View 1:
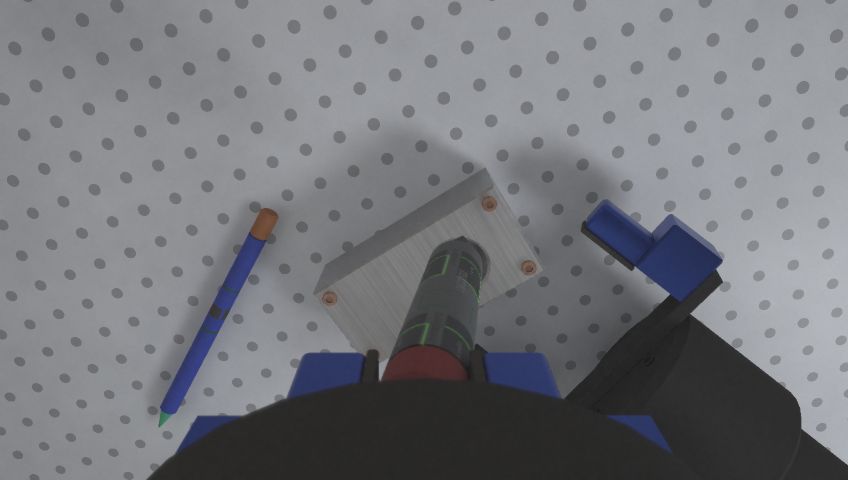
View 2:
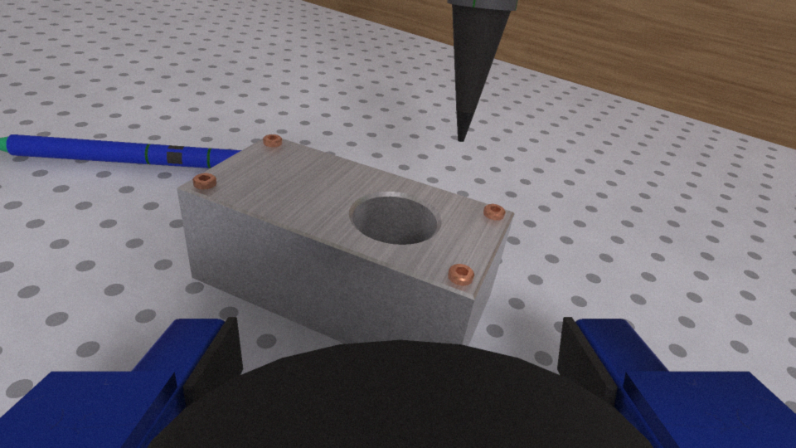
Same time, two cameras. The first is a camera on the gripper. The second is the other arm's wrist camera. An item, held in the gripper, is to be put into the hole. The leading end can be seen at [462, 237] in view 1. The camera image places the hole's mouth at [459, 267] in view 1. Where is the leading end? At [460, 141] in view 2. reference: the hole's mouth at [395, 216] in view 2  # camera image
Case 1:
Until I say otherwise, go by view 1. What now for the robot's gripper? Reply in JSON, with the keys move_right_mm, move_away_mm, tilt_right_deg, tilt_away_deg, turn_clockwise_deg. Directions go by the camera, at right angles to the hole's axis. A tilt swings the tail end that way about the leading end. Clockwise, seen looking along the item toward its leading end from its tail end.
{"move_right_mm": -3.4, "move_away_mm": 19.9, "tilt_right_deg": 7, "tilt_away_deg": 5, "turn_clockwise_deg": 0}
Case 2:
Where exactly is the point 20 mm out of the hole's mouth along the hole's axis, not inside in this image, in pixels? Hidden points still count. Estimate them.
[461, 285]
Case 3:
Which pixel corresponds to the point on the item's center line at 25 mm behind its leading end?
[457, 256]
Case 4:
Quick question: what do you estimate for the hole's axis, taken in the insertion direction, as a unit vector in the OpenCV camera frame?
[0.00, -0.33, 0.95]
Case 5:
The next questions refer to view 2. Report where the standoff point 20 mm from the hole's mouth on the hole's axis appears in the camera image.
[403, 154]
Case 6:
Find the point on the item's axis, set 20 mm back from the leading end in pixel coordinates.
[471, 69]
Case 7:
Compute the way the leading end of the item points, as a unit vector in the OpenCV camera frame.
[-0.09, 0.89, 0.45]
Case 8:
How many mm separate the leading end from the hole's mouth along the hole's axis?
20.4 mm
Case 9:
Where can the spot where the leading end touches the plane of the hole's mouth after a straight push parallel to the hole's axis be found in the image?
[448, 200]
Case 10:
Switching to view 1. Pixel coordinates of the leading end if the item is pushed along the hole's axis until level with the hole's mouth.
[459, 222]
